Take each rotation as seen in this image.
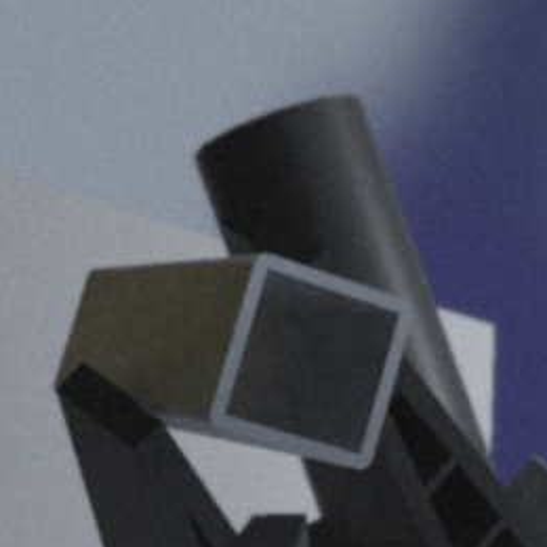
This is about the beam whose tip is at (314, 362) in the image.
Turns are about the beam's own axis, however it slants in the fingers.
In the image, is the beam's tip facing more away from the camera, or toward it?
toward
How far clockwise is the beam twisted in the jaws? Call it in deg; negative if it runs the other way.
-28
